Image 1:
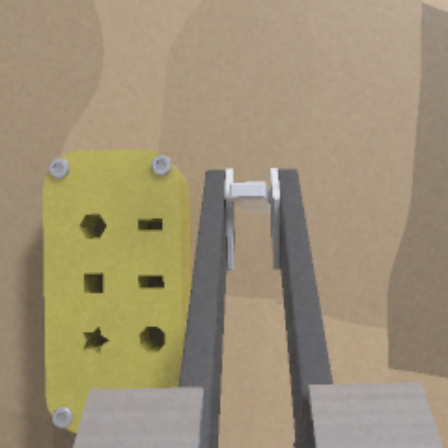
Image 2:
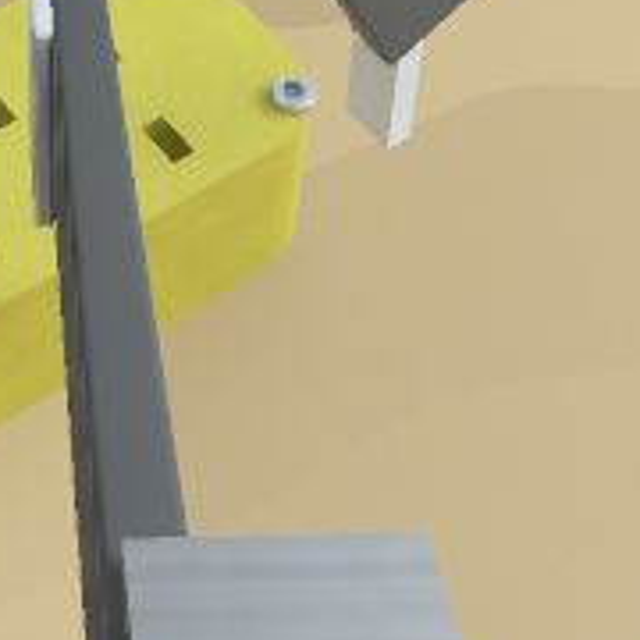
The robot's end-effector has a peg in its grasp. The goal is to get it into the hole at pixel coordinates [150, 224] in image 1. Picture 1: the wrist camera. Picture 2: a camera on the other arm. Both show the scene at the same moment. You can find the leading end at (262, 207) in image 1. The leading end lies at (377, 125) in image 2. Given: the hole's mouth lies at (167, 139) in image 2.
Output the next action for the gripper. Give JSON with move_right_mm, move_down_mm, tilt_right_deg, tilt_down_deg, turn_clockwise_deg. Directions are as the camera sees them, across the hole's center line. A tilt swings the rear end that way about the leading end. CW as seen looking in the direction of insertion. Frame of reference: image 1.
{"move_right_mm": -36.1, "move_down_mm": 2.6, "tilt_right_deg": 2, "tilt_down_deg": 0, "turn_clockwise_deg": 0}
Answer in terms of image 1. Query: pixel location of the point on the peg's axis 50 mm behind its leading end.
(247, 190)
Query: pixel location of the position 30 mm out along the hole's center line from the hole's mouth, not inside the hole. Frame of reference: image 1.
(133, 219)
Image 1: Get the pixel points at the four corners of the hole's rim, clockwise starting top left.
(137, 219), (162, 218), (162, 230), (137, 230)
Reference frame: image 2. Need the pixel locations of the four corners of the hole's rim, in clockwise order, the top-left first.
(140, 127), (161, 116), (195, 151), (173, 163)
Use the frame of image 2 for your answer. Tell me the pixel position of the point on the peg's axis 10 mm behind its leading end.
(384, 67)
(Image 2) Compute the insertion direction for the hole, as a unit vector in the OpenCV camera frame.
[0.02, 0.64, 0.77]
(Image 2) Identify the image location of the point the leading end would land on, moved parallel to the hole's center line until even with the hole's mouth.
(345, 310)
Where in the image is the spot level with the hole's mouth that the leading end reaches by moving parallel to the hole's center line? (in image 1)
(264, 216)
